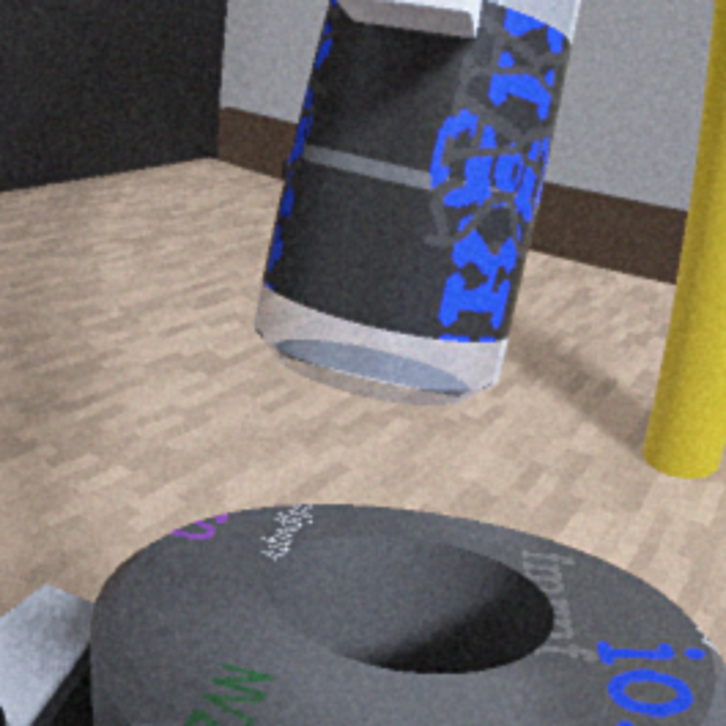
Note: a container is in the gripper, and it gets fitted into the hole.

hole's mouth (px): (411, 595)
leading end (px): (371, 370)
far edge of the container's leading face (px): (378, 350)
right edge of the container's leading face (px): (471, 392)
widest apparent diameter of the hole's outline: 291 px
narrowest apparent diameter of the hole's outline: 133 px
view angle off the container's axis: 76 degrees
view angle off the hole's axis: 61 degrees
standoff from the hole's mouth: 23.1 mm
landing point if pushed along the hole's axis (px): (341, 587)
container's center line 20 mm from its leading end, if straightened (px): (404, 155)

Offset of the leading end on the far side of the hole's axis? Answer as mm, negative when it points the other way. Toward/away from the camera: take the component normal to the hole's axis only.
-0.5

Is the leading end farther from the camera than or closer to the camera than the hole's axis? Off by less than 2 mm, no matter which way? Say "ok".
ok

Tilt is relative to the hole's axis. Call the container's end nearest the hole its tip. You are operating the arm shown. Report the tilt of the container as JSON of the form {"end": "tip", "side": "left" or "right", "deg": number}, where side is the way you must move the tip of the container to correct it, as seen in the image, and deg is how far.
{"end": "tip", "side": "right", "deg": 4}

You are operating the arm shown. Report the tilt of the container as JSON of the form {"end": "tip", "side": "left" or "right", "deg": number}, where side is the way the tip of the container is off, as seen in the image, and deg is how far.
{"end": "tip", "side": "left", "deg": 4}
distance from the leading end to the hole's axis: 6.8 mm
